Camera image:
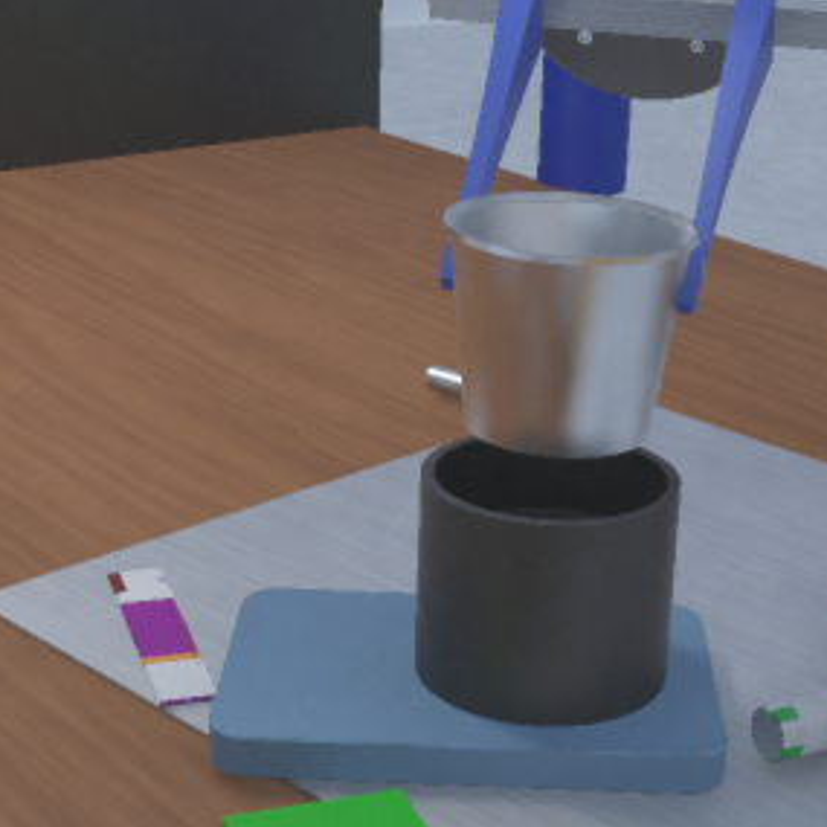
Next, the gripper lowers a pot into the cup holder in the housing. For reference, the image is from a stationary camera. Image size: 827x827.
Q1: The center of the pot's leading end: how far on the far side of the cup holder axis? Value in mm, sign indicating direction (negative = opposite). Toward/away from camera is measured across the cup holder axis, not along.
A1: +12
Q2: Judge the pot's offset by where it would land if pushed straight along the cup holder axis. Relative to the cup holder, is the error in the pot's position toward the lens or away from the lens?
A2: Away from the lens
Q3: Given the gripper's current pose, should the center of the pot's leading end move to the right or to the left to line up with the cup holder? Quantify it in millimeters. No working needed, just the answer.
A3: Left, 1 mm
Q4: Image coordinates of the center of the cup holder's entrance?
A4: [550, 474]
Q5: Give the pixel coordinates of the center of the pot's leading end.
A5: [556, 423]
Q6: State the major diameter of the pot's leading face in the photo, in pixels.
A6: 186 px
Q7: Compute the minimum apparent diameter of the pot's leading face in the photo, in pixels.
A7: 65 px
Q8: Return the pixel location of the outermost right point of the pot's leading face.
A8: [650, 430]
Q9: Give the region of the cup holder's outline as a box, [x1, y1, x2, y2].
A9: [434, 433, 668, 520]
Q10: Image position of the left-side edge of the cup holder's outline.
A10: [433, 467]
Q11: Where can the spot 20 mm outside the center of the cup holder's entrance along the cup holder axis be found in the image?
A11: [554, 401]
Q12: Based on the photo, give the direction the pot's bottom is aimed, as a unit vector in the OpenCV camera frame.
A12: [-0.05, 0.94, 0.33]
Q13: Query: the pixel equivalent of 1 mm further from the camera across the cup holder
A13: 1.4
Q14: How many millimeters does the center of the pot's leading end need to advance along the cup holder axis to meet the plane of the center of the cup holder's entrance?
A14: 9 mm
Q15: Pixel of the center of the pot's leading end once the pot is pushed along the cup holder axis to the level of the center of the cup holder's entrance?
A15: [554, 457]
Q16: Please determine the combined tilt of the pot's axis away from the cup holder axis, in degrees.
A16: 1 degree
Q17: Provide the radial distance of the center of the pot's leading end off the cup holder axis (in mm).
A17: 12 mm
